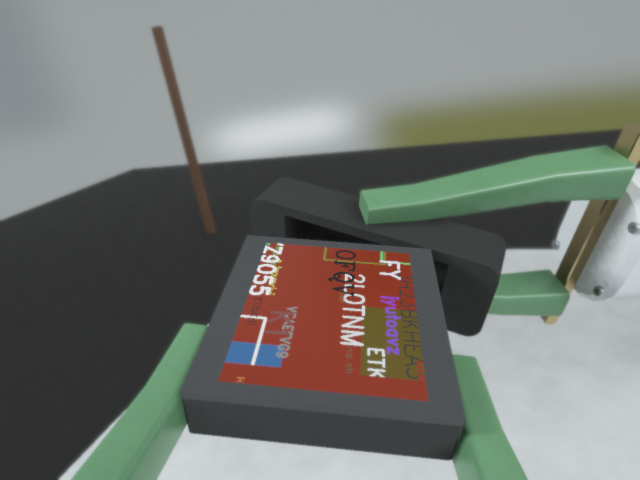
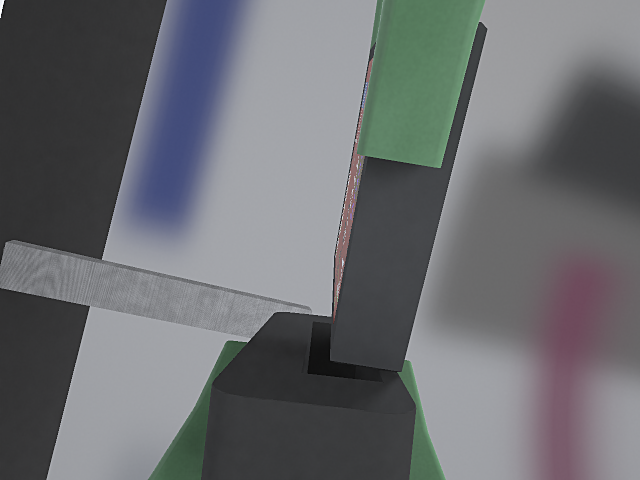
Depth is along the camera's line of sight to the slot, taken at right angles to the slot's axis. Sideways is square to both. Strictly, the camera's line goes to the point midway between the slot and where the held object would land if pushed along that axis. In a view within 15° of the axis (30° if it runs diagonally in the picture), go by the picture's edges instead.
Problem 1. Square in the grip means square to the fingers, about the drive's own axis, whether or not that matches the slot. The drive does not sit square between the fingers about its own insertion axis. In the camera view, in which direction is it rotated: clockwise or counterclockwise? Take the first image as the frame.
Counterclockwise
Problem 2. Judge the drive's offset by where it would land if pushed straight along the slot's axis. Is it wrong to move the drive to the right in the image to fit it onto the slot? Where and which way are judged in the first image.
No
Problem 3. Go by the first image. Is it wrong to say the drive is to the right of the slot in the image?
Yes
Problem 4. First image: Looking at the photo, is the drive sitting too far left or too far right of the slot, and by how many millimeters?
Too far left, 6.4 mm
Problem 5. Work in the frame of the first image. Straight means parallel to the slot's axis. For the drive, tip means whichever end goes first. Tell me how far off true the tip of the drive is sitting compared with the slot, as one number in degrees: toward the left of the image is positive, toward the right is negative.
17.0°
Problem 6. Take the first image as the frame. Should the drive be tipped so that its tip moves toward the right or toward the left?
Its tip should move toward the right.
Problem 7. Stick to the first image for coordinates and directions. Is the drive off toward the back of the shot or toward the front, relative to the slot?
Toward the front
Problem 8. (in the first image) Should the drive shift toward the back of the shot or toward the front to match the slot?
Toward the back
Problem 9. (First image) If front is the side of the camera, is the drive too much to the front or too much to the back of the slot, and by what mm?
Too much to the front, 2.6 mm.
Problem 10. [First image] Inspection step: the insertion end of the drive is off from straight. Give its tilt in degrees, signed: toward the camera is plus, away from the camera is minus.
-11.1°
